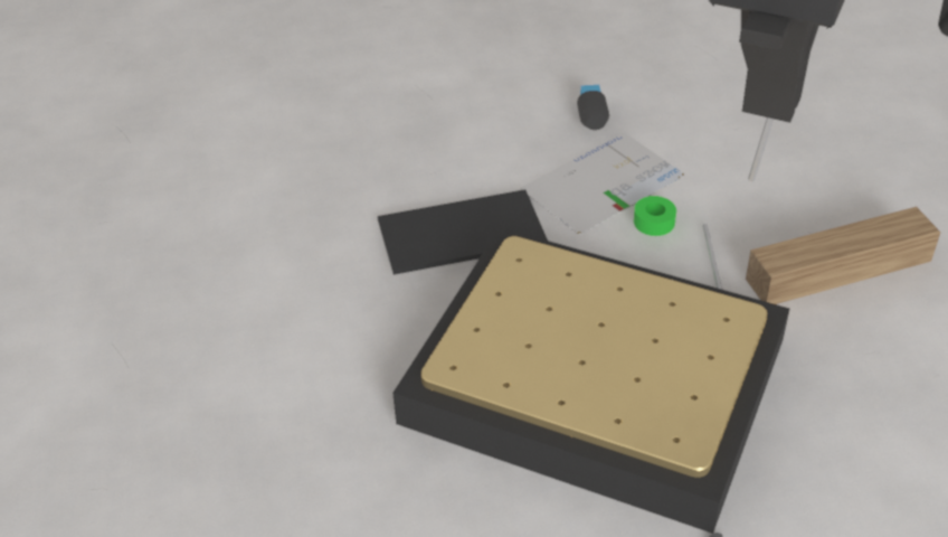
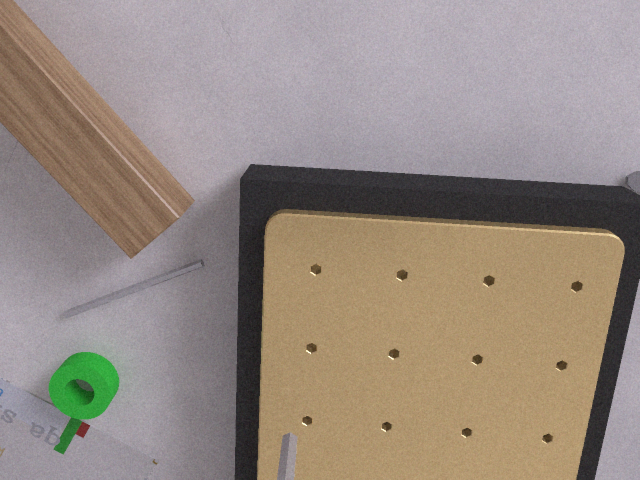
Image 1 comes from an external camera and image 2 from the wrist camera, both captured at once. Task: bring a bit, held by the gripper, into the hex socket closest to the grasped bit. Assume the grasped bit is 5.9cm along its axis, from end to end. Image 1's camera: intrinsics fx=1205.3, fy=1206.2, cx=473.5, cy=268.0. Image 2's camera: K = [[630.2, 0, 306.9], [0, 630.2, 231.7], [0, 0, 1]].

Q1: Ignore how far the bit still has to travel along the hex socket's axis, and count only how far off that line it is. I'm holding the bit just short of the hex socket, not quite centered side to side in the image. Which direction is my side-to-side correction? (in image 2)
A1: Rightward.
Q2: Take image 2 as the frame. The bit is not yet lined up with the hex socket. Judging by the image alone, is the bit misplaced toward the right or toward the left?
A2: Toward the left
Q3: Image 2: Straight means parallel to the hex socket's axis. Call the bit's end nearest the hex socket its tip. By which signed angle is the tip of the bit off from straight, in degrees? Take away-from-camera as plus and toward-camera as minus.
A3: +6°
